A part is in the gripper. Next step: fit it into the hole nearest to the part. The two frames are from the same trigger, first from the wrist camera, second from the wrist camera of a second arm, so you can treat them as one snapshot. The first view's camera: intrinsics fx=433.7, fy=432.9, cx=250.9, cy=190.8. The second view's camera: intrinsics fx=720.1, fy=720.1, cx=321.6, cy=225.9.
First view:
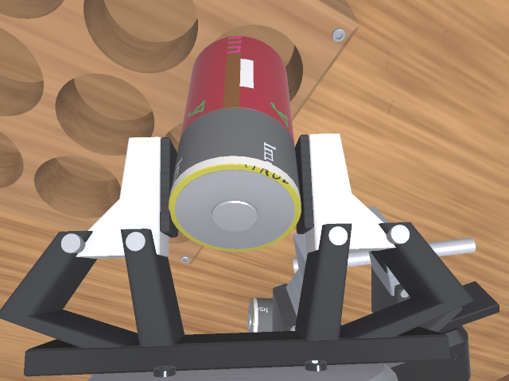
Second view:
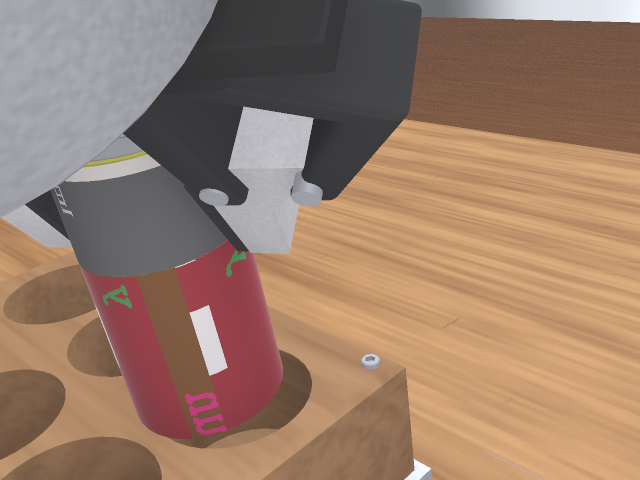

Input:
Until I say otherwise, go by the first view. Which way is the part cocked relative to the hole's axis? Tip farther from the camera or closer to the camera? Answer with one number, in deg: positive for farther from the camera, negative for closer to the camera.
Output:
-4
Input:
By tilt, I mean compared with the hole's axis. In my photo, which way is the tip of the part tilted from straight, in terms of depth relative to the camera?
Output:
Toward the camera
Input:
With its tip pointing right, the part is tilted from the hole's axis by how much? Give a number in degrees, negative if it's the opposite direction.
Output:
2
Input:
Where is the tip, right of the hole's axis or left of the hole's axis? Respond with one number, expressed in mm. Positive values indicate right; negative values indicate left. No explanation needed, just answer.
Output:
-4.7
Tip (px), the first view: (239, 80)
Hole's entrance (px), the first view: (252, 75)
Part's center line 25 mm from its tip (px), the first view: (237, 124)
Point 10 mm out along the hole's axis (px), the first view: (253, 89)
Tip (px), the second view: (210, 385)
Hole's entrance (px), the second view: (232, 392)
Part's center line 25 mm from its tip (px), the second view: (180, 291)
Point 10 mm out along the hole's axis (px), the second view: (224, 355)
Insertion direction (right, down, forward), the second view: [0.12, 0.90, 0.41]
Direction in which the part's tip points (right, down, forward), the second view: [0.18, 0.87, 0.46]
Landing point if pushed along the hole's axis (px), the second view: (212, 393)
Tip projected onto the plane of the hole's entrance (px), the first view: (239, 77)
